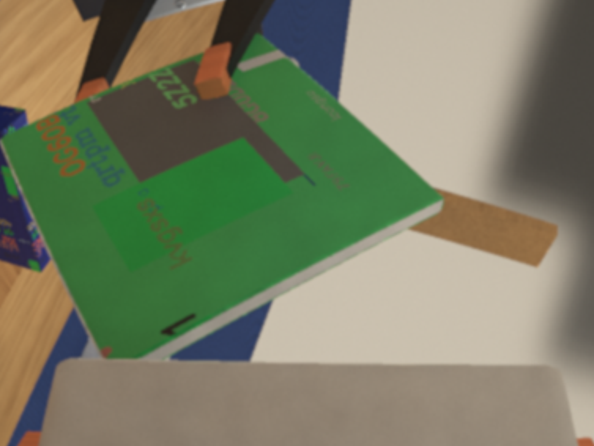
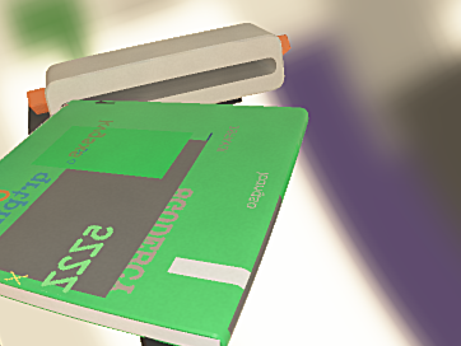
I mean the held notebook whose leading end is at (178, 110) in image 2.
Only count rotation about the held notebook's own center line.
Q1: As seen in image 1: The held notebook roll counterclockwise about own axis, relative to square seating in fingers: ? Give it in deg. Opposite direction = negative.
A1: -18
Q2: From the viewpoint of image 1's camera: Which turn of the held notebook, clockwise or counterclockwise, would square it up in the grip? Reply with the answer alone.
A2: counterclockwise
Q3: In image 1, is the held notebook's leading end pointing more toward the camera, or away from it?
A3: toward
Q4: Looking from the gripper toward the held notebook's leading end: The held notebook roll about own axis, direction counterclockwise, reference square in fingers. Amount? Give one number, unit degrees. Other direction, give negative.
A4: 18
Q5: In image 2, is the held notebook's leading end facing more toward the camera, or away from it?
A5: away
